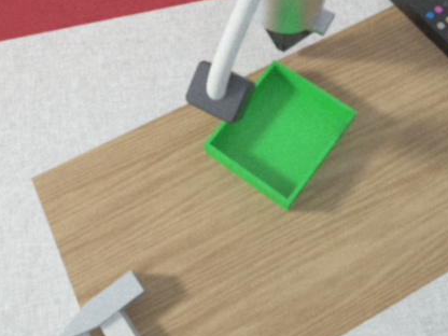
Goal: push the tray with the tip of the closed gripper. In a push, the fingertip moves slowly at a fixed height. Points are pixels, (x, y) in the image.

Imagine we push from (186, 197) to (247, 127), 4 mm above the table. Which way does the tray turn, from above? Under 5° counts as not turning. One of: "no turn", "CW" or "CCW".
CW
